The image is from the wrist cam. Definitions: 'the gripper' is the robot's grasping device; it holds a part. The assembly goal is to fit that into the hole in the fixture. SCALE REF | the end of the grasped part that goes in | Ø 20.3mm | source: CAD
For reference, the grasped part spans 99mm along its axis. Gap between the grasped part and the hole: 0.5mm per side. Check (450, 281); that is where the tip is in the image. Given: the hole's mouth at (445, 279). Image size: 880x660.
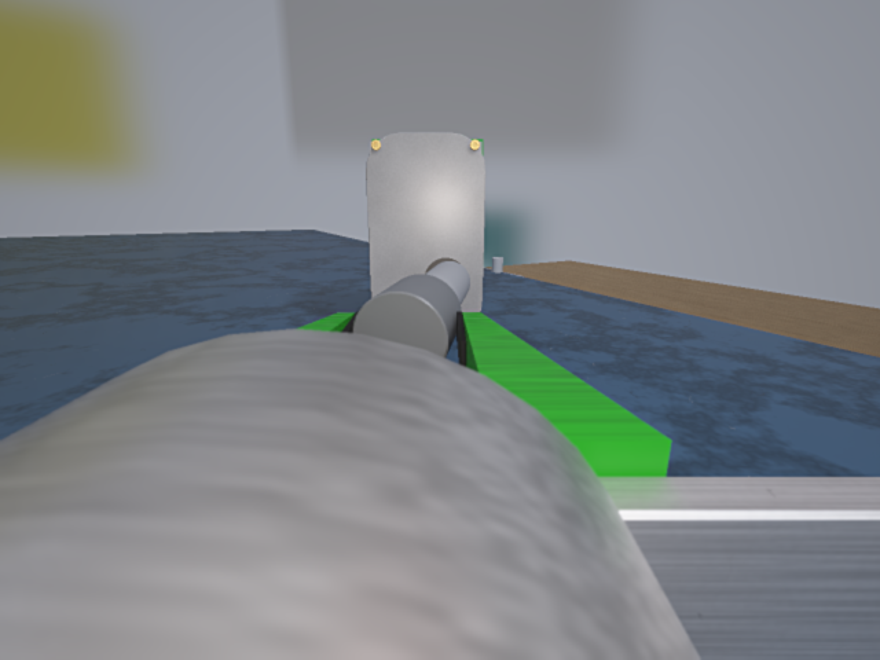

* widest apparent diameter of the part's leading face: 35 px
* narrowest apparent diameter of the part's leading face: 34 px
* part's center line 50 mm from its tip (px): (431, 303)
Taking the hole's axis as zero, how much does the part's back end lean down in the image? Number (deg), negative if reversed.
0
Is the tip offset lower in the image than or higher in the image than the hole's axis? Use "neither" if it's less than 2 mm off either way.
neither
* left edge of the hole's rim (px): (424, 279)
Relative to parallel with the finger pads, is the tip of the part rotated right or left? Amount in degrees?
right, 9°
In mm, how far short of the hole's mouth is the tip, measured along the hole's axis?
Can't tell exactly when looking along the axis: probably 0 to 19 mm. A side view would settle it.
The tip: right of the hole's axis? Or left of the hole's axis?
right
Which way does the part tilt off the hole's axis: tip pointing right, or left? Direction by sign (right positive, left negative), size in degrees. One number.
9
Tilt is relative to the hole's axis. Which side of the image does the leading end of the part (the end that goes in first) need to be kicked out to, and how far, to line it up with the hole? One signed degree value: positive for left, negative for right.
9°
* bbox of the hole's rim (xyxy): [424, 257, 466, 299]
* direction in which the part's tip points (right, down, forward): [0.16, -0.27, 0.95]
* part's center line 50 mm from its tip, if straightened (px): (451, 304)
